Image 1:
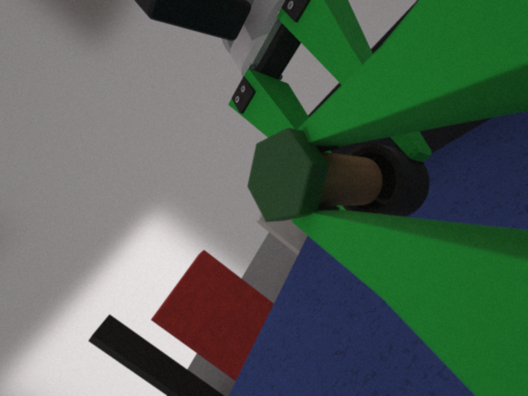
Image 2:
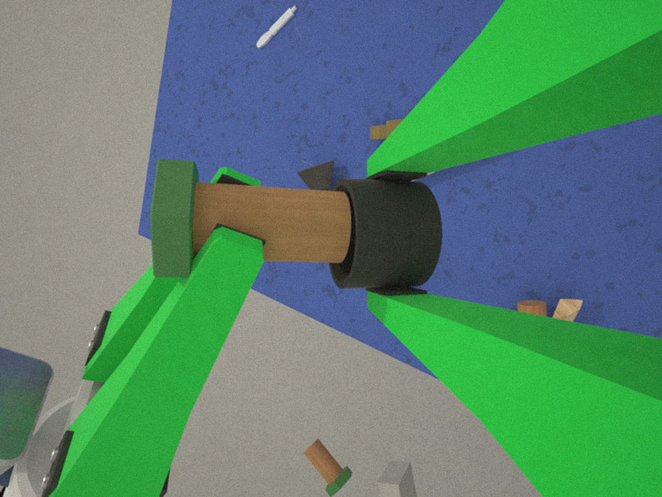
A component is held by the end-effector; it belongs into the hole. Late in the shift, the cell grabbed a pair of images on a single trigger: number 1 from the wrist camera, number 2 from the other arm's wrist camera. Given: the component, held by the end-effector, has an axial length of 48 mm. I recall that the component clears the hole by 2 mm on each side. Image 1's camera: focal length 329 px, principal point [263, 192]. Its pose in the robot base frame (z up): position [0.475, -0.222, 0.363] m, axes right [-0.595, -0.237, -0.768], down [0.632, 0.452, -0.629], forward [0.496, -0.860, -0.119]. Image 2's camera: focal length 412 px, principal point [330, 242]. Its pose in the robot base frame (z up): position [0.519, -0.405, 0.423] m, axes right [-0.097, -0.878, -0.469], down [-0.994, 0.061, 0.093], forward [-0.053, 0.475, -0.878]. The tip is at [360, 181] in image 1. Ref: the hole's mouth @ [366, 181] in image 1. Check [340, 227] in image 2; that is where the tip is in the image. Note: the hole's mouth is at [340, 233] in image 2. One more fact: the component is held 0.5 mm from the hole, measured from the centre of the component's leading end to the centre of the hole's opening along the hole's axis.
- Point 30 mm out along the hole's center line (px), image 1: [319, 176]
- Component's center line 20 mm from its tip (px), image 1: [329, 179]
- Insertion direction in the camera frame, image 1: [0.76, 0.04, 0.65]
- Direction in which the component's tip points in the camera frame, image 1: [0.77, 0.01, 0.63]
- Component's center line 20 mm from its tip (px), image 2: [269, 224]
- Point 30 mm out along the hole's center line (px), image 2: [232, 233]
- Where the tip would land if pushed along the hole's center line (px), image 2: [341, 227]
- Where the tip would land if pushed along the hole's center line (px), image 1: [361, 181]

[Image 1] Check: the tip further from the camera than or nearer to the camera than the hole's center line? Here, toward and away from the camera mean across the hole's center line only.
Further

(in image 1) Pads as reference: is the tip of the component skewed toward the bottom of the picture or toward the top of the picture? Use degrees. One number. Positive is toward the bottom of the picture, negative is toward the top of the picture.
2
